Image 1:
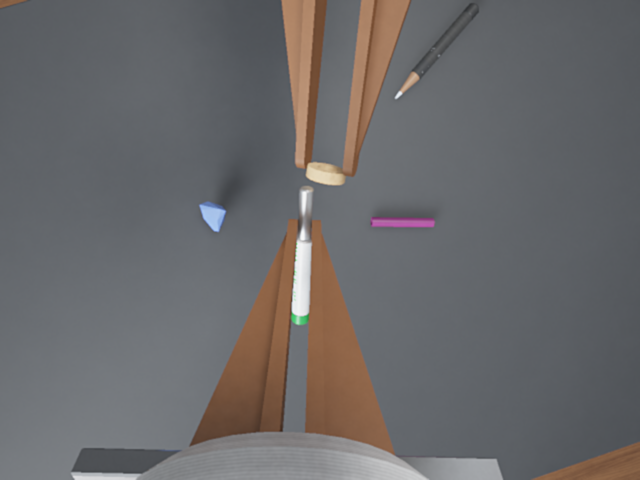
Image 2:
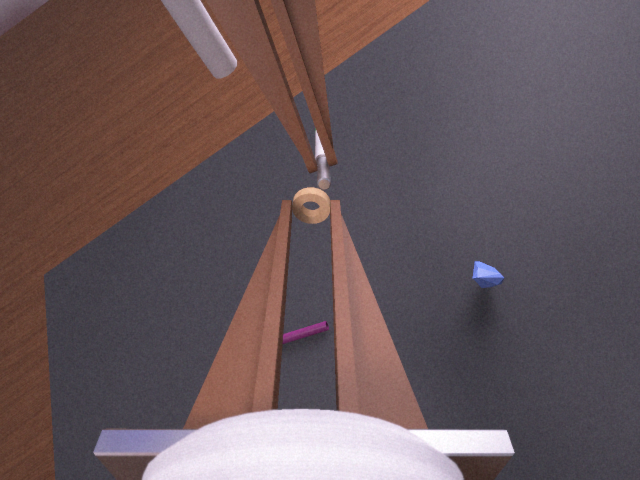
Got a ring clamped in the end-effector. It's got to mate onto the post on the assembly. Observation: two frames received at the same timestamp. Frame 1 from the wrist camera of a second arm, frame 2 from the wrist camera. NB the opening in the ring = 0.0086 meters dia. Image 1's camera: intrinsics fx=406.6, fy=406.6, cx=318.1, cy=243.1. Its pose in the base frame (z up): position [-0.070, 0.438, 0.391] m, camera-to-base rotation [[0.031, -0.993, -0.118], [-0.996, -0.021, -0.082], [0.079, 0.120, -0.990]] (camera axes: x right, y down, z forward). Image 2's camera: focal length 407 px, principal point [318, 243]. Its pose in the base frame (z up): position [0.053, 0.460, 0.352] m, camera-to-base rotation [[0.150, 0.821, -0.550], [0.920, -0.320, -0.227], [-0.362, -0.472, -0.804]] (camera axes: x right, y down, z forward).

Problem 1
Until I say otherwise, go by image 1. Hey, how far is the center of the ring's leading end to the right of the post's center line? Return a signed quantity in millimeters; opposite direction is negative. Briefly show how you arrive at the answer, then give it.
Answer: Leading end at [325, 179], post at [306, 188]
Gap along the axis ≈ 2.5 mm
Pushed straight on, it lands at [324, 184]
Its miss has a component of 17.9 px to the right
Scale that way ≈ 2.36 px/mm
Offset = 17.9 / 2.36 = 7.6 mm
So: 7.6

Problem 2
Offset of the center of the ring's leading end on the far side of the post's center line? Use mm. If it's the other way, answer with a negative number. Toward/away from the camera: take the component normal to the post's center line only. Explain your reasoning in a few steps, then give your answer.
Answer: Image 1: leading end at [325, 179], post at [306, 188]
Image 2: leading end at [311, 202], post at [324, 184]
Let g be the gap along the axis, d the offset away from image 1's camera, and s the offset to the right in image 1
s ≈ 7.6 mm
In image 1 it looks 4.3 mm out along the axis: 0.93 g + 0.37 d - 0.01 s = 4.3
In image 2 it looks 7.8 mm out along the axis: 0.45 g + 0.85 d + 0.26 s = 7.8
Solving: g = 2.5 mm, d = 5.5 mm
So: 5.5

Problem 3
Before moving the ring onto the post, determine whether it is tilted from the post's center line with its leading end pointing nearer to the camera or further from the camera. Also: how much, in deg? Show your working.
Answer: Leading end at [325, 179]
10 mm back along its center line: [329, 155]
If it were straight, that would be at [326, 156]
The difference has a component of 0.8 px further from the camera
At about 0.72 px/mm, that's 0.8 / 0.72 = 1.1 mm
Its back end leans asin(1.1 / 10) = 6° that way, so its leading end points nearer to the camera
So: 6° nearer
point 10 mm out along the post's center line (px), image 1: [307, 165]
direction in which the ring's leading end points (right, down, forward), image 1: [-0.18, 0.91, 0.39]
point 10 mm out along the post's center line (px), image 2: [324, 195]
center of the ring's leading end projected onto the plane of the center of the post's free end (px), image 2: [312, 199]
